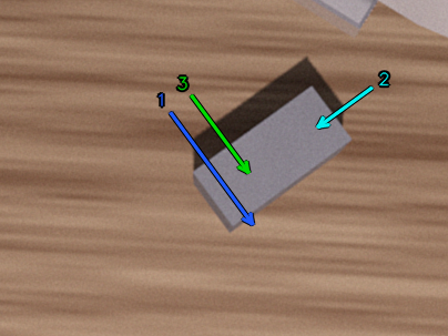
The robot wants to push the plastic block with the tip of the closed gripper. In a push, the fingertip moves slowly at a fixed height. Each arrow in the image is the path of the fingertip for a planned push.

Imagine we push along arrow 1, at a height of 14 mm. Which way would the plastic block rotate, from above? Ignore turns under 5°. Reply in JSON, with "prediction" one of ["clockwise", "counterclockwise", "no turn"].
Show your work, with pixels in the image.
The push goes from (171, 113) to (252, 223).
In the image, it goes mostly down.
The center of mass is at (269, 162).
The push's line passes left of the center of mass.
Pushing down, left of the center of mass, turns it counterclockwise.
Answer: {"prediction": "counterclockwise"}
